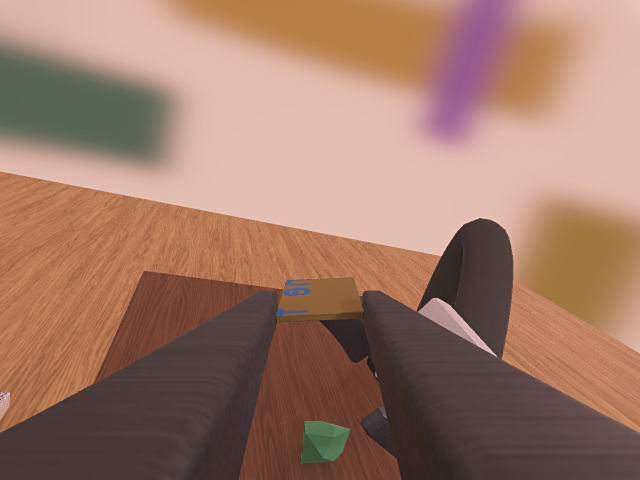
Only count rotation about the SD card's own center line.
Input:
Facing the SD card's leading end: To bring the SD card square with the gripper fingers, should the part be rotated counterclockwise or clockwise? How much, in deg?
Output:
counterclockwise, 3°
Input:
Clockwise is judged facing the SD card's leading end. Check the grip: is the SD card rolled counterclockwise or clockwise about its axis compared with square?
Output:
clockwise
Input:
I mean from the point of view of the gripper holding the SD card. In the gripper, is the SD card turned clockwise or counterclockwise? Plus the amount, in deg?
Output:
counterclockwise, 3°
